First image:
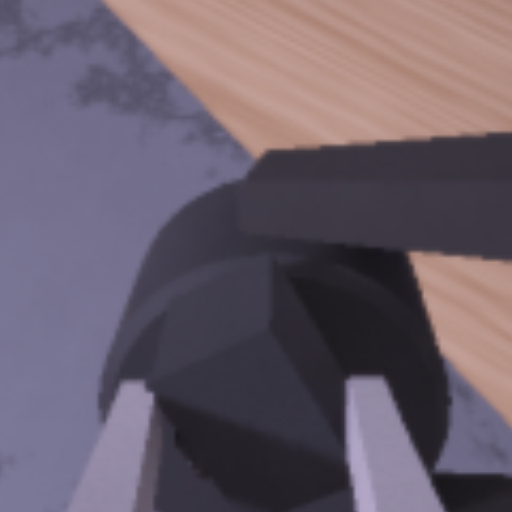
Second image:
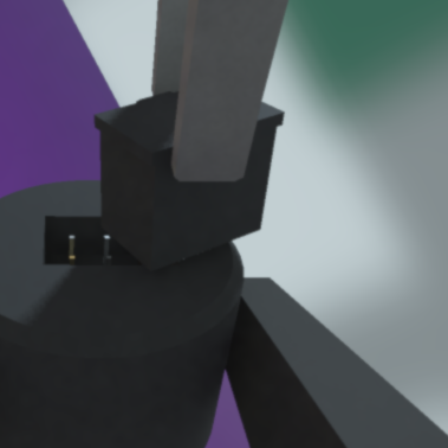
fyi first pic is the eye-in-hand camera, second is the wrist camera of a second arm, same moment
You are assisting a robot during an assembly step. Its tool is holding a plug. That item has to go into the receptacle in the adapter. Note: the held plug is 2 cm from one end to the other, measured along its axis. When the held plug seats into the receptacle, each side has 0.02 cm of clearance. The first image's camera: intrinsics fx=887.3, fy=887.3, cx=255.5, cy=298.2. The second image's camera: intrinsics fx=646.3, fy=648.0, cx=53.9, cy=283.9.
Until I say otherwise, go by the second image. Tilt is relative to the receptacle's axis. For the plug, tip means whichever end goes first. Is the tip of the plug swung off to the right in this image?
Yes.

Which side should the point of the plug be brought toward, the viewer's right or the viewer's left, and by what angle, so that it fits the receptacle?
The viewer's left, 3°

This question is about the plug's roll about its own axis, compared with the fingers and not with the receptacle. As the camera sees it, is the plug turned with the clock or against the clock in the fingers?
against

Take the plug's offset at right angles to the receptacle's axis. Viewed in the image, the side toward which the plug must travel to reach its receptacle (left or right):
Left

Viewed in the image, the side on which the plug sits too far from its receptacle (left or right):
Right

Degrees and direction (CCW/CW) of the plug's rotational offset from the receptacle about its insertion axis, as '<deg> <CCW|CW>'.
28 CCW
